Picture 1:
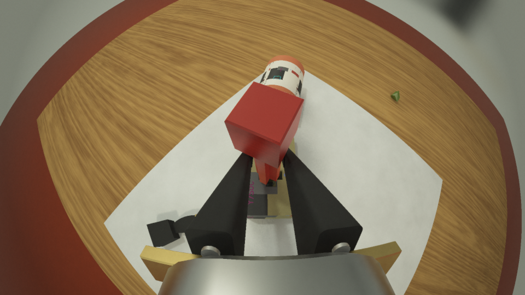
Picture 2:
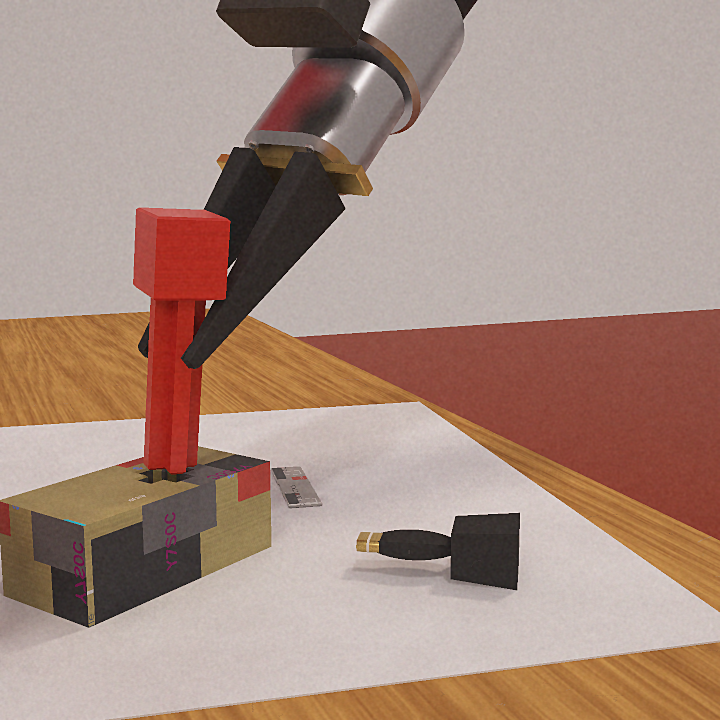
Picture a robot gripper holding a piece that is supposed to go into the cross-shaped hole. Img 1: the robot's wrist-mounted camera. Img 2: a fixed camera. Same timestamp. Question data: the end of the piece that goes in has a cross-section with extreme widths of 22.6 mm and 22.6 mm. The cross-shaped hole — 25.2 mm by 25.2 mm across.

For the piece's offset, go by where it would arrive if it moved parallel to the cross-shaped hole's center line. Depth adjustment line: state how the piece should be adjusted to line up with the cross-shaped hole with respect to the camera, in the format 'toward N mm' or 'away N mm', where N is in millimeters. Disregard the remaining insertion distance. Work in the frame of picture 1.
away 1.6 mm
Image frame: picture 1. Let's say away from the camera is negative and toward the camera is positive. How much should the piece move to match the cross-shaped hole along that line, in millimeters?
-1.6 mm
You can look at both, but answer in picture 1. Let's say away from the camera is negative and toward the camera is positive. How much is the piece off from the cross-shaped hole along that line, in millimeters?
+1.6 mm
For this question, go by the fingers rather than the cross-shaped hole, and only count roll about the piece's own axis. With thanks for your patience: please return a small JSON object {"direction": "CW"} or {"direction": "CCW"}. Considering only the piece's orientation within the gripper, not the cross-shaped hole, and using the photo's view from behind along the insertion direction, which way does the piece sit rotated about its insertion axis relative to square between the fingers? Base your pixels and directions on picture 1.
{"direction": "CW"}
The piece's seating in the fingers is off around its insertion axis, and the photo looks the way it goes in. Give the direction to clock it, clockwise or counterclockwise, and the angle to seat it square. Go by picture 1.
counterclockwise, 27°
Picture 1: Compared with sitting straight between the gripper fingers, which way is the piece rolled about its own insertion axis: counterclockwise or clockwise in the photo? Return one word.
clockwise
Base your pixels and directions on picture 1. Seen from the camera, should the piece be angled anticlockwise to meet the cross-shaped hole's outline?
Yes
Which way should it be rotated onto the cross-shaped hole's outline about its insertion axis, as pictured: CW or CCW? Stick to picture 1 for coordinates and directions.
CCW
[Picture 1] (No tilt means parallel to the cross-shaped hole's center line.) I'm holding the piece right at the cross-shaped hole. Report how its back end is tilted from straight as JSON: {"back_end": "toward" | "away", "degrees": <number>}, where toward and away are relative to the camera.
{"back_end": "toward", "degrees": 2}
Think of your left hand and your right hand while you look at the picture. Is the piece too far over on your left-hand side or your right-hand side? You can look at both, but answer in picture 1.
It's too far over on the left-hand side.
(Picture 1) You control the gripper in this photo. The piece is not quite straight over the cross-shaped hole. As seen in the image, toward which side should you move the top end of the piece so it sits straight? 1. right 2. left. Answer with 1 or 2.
1
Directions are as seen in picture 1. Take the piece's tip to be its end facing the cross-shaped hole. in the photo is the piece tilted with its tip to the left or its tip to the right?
right
